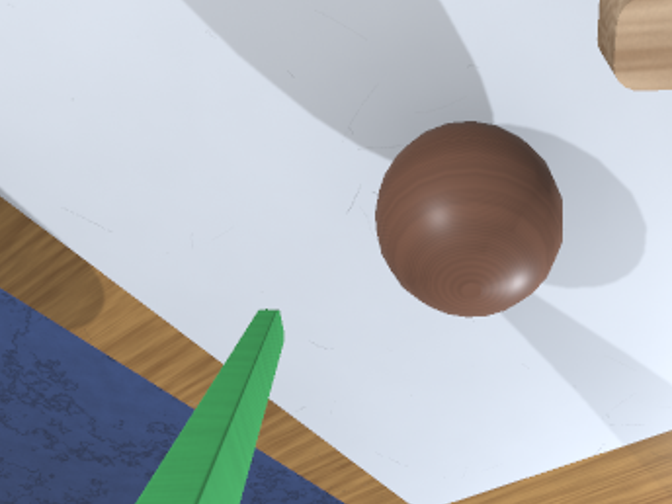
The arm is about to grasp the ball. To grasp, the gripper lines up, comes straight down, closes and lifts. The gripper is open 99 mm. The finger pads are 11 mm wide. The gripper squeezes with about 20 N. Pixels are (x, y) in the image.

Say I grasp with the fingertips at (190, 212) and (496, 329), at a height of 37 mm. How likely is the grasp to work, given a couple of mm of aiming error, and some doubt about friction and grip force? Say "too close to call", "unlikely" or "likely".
unlikely
